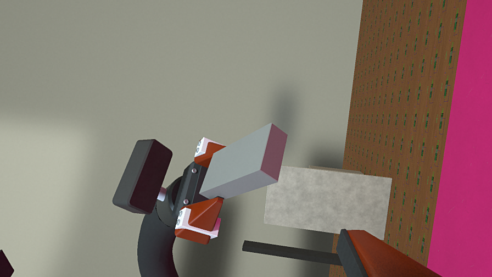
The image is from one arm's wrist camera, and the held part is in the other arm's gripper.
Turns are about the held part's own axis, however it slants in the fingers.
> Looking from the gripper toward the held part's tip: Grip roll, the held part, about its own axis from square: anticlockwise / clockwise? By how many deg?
Anticlockwise, 6.5°
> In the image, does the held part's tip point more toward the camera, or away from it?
Toward
